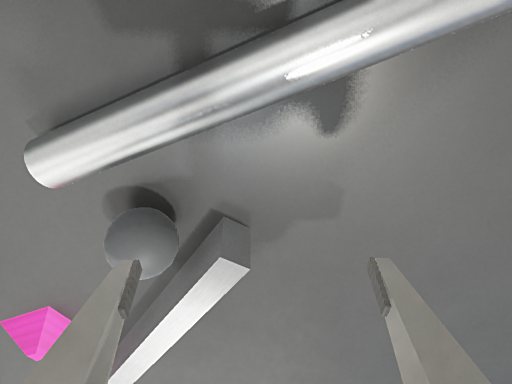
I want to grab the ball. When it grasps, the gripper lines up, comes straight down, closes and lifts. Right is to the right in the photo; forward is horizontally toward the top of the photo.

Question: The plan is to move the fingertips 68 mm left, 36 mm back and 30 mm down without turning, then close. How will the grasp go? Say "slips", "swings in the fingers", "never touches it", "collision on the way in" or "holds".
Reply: slips

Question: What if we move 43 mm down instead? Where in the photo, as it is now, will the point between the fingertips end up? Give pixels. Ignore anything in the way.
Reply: [253, 191]

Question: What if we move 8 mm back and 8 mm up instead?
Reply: [254, 292]

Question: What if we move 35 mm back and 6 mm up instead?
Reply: [254, 326]

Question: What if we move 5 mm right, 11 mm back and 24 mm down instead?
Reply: [265, 236]

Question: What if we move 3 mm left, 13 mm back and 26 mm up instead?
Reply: [246, 347]

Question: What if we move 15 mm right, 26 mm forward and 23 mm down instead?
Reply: [292, 171]

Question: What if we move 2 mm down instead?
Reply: [254, 259]

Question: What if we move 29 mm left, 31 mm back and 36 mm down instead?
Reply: [198, 246]
